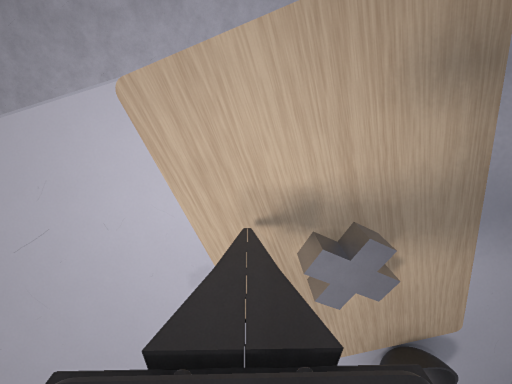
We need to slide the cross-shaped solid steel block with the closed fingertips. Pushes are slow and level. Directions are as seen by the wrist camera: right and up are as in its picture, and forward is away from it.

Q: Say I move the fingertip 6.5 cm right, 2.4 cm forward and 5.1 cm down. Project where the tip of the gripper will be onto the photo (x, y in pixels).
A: [322, 282]

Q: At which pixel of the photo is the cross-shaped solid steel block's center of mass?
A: [346, 266]

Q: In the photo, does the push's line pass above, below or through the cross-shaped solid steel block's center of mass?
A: Below it

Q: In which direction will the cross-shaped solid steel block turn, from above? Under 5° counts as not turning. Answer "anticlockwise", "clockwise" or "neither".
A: anticlockwise

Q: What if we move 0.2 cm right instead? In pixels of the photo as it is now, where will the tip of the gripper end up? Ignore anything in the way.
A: [250, 230]

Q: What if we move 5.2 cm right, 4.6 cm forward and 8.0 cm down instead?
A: [301, 301]
